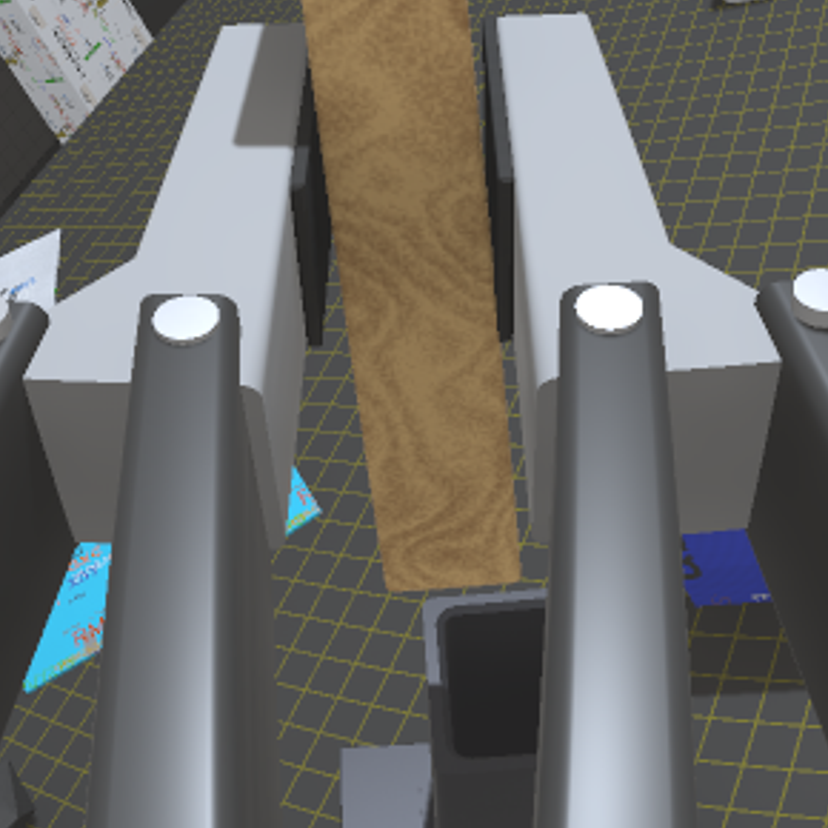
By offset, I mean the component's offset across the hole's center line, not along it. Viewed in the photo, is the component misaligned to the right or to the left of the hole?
Left
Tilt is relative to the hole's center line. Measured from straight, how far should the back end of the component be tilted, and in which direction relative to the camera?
13°, toward the camera
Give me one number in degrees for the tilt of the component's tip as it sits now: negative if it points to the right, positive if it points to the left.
-5°
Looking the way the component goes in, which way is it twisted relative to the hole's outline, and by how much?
Clockwise, 3°
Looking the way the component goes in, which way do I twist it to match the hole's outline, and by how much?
Counterclockwise, 3°
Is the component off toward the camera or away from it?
toward
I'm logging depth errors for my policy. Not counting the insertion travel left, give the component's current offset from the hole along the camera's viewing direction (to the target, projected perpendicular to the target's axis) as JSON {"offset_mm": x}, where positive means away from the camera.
{"offset_mm": -1.8}
